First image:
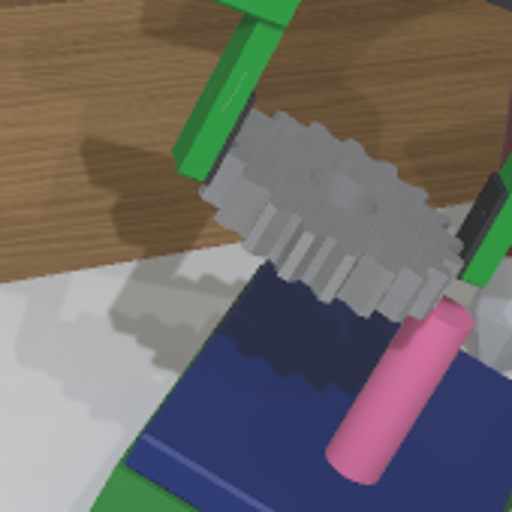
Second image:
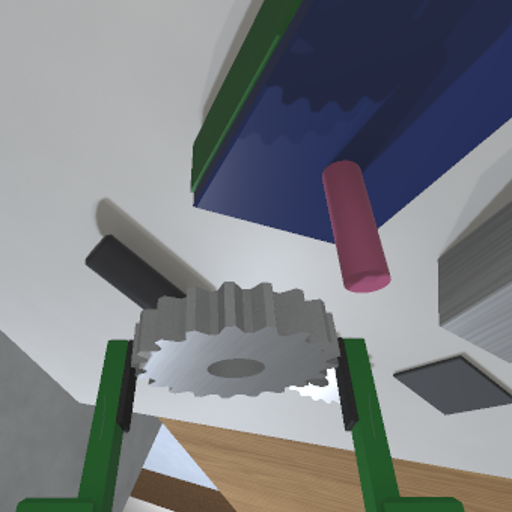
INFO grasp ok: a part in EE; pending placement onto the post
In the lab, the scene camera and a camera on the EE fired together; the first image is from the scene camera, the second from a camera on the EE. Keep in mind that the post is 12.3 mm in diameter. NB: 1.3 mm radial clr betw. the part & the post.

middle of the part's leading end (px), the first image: (316, 235)
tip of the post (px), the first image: (447, 310)
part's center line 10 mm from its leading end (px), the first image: (342, 193)
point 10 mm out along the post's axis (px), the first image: (471, 270)
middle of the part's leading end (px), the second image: (234, 329)
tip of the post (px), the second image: (367, 282)
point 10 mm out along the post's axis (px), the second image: (375, 317)
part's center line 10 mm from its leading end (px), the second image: (236, 367)
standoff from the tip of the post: 9 mm
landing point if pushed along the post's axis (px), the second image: (233, 298)
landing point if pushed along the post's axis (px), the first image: (294, 273)
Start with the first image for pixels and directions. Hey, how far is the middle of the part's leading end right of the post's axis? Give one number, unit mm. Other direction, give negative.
-29
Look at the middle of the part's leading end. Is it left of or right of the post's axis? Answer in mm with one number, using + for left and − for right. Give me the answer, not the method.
+29
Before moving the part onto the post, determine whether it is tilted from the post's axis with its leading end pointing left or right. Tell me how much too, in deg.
1 degree left
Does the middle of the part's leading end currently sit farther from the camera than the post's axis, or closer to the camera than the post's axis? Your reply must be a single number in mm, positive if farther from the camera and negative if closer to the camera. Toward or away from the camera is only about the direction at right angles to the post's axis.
-23
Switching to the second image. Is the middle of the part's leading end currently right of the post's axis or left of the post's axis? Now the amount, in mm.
37 mm left
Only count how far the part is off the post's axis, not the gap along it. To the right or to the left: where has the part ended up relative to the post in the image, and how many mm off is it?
To the left, 37 mm
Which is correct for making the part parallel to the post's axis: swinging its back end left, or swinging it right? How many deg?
2 degrees left
